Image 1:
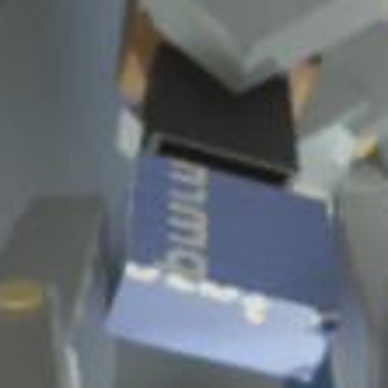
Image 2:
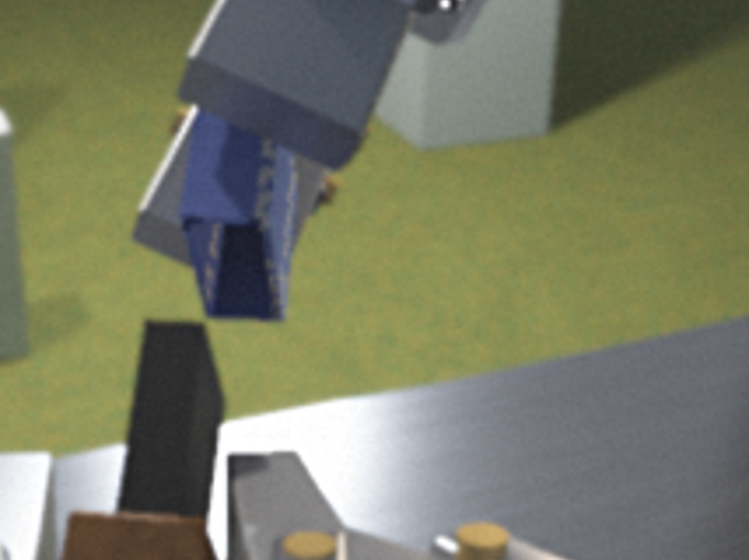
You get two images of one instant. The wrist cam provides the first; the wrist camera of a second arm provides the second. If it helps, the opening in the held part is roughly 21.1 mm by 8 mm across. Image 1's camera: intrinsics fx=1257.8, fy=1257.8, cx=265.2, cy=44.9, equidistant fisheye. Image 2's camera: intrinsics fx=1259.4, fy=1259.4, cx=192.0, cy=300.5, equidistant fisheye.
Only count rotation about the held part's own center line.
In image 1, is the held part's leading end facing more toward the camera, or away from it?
Away
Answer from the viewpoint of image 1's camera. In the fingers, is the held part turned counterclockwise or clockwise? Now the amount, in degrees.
Clockwise, 20°
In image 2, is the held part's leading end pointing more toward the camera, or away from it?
Toward
